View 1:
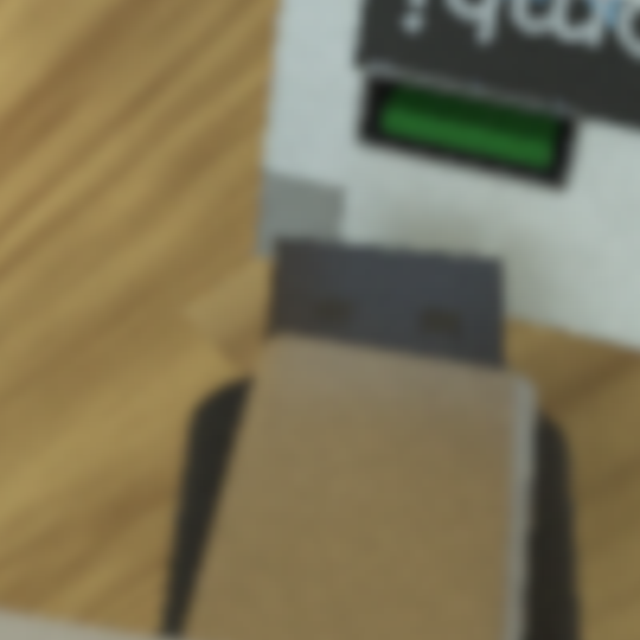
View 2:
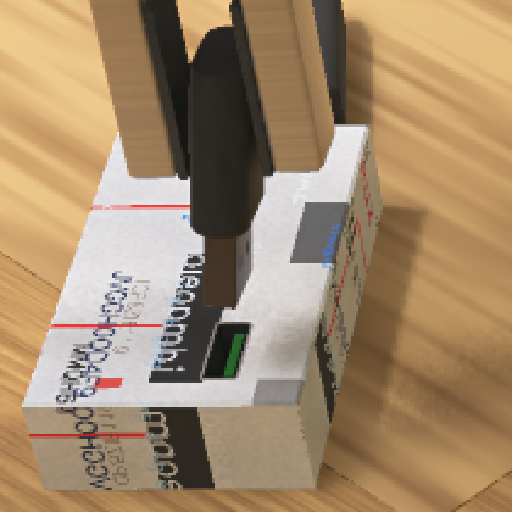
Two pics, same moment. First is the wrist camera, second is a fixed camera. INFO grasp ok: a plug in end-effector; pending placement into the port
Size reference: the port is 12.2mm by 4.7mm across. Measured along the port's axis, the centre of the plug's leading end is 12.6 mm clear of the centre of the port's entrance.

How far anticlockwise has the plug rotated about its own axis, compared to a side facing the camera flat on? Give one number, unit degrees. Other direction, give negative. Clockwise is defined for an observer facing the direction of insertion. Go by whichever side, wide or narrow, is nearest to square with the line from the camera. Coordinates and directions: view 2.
-11

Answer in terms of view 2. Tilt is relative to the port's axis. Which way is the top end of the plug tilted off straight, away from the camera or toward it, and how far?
Away from the camera, 10 degrees

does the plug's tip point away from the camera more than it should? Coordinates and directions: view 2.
no

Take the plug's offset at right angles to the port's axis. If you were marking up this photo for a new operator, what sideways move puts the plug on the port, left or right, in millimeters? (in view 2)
Left, 2 mm

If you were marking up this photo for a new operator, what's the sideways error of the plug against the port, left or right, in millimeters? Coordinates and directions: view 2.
Right, 2 mm

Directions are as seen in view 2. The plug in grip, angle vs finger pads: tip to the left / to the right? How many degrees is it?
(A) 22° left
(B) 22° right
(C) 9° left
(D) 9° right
C

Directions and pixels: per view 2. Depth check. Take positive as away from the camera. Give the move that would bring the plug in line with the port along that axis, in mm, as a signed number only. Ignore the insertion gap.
+2

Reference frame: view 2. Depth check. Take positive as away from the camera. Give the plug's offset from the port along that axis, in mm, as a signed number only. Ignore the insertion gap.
-2

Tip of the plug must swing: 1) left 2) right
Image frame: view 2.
2

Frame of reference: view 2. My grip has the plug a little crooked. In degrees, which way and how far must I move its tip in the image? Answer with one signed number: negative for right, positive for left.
-10°

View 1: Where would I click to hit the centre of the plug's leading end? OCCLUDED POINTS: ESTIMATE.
(384, 275)

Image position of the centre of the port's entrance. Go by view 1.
(466, 130)

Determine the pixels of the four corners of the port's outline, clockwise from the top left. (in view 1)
(367, 70), (579, 117), (564, 189), (356, 142)

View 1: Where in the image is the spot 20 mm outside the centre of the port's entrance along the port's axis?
(388, 320)

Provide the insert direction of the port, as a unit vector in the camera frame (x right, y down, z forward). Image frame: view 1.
[0.25, -0.54, 0.80]

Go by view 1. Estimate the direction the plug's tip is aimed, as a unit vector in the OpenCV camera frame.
[0.05, -0.67, 0.74]

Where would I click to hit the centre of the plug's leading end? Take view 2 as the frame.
(228, 289)

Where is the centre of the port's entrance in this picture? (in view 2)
(226, 351)

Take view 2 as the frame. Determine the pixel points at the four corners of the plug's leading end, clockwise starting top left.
(220, 269), (252, 272), (236, 310), (203, 307)

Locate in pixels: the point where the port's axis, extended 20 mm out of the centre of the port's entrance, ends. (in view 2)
(203, 241)

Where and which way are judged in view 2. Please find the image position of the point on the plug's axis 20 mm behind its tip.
(227, 160)

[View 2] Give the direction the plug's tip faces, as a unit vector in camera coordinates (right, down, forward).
[-0.12, 0.87, 0.47]

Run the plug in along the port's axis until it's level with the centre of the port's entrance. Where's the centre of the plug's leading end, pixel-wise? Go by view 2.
(242, 357)

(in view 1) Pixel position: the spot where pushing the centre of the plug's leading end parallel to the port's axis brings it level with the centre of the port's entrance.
(433, 161)

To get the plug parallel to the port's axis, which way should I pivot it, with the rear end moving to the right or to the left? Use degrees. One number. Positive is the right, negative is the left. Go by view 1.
-13

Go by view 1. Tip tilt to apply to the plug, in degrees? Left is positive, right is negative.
-13°
